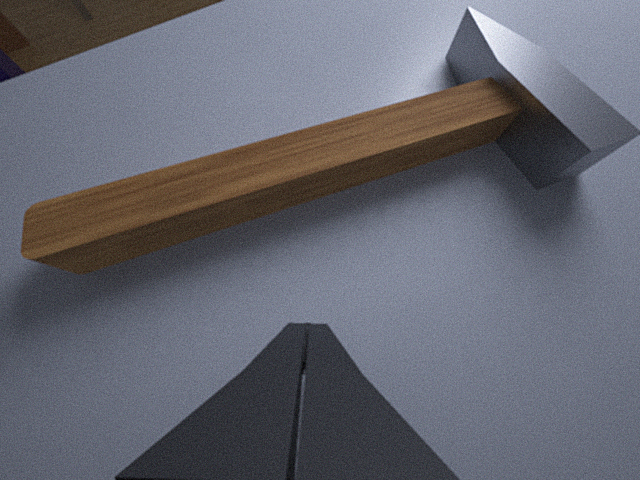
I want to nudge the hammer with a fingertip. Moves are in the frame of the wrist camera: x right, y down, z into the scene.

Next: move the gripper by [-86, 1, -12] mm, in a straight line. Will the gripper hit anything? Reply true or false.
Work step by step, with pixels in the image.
Path of the gripper's tip: [308, 328] to [69, 343]
Height above the table: 12 mm to 22 mm
Nothing is in the way.
Answer: false
